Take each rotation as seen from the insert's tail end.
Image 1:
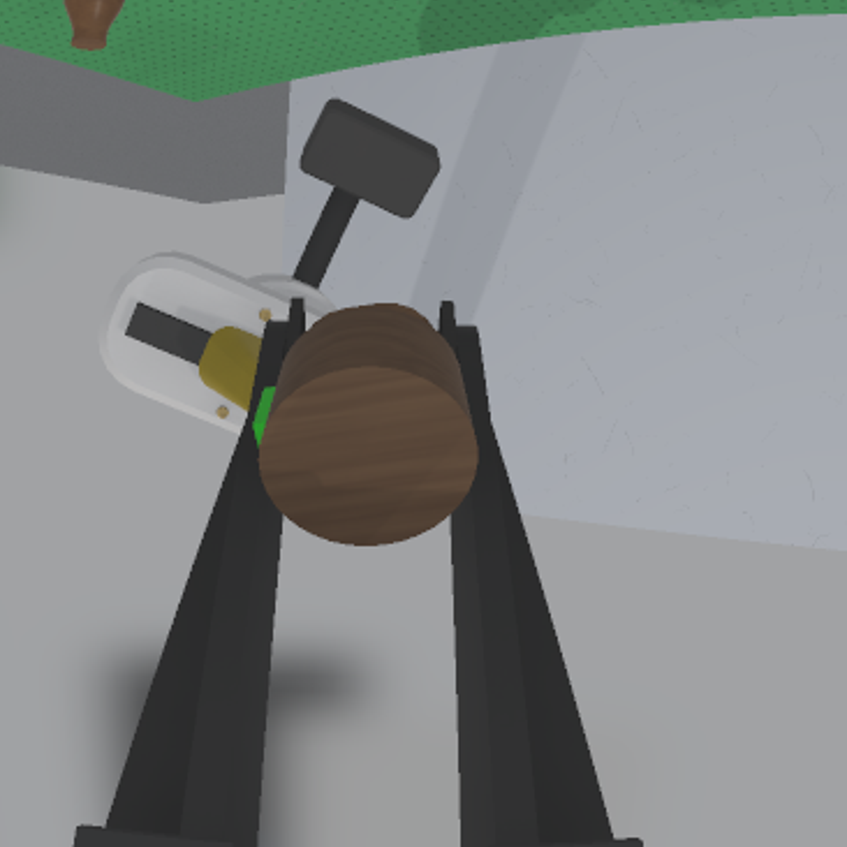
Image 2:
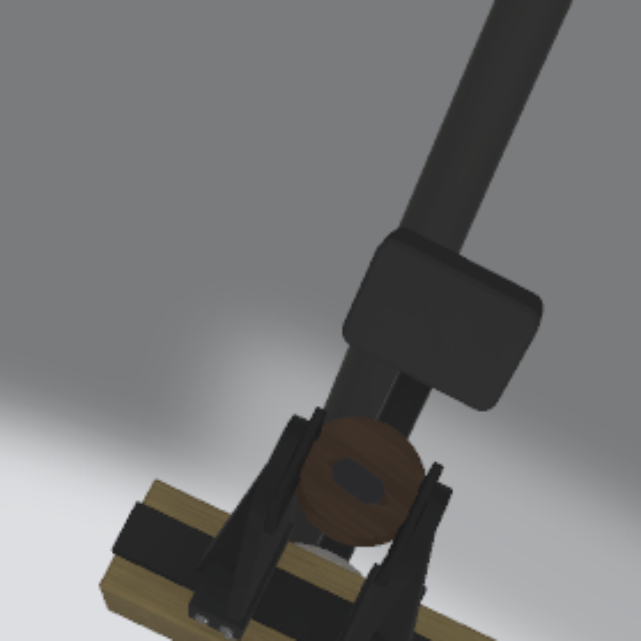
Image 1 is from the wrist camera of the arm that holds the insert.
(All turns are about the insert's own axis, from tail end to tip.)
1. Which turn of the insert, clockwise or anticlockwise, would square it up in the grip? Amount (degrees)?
clockwise, 11°
